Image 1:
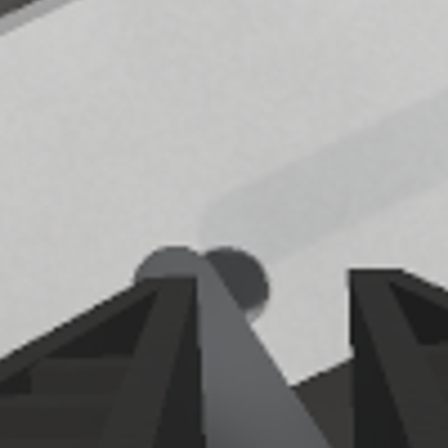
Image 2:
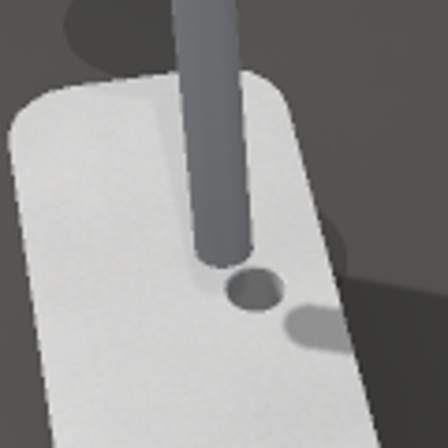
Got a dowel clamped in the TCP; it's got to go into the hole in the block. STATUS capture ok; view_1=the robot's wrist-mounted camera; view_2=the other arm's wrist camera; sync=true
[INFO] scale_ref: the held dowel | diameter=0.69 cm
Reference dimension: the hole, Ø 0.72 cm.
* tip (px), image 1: (175, 289)
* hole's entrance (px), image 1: (225, 292)
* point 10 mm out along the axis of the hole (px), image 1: (224, 320)
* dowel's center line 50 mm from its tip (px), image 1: (250, 436)
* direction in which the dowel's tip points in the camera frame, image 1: [-0.18, 0.01, 0.98]
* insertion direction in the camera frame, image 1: [-0.06, -0.04, 1.00]
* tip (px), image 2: (224, 249)
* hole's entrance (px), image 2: (256, 288)
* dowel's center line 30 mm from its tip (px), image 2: (206, 37)
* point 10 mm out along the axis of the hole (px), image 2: (253, 232)
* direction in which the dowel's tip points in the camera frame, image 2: [0.02, 0.72, 0.69]
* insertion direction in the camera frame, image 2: [-0.01, 0.63, 0.78]
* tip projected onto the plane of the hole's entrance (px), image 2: (227, 306)
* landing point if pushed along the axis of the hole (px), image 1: (179, 262)
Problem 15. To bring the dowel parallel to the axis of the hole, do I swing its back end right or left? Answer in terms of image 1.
left
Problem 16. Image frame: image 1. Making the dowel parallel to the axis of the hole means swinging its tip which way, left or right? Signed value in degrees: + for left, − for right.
-7
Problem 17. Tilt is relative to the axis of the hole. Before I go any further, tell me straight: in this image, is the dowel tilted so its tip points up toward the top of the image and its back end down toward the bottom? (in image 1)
No
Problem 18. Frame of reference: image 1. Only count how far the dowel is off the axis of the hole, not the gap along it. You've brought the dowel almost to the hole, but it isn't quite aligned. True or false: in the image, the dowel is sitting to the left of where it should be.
True
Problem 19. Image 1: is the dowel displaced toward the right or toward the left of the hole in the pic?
toward the left
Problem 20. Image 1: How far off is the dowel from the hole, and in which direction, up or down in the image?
2.6 mm up
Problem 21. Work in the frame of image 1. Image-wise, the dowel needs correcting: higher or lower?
Lower
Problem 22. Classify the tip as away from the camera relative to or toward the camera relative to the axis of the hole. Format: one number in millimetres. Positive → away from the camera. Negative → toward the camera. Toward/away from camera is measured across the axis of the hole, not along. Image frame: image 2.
-2.8
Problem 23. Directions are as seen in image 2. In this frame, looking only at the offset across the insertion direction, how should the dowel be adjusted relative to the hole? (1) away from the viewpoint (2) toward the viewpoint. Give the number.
1
